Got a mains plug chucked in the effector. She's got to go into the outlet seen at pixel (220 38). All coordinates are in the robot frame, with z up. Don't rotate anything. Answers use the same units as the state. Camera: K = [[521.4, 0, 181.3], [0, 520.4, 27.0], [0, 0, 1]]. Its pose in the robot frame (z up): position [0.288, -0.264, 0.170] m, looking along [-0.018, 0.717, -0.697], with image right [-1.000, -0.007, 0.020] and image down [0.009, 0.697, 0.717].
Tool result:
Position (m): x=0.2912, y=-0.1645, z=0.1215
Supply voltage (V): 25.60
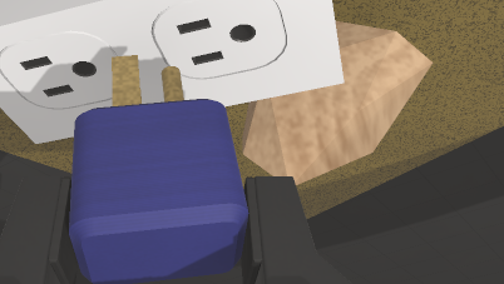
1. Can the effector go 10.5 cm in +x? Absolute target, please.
x=0.3962, y=-0.1645, z=0.1215
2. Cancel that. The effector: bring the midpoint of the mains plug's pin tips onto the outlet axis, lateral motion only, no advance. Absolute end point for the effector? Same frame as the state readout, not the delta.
x=0.2726, y=-0.1695, z=0.1215
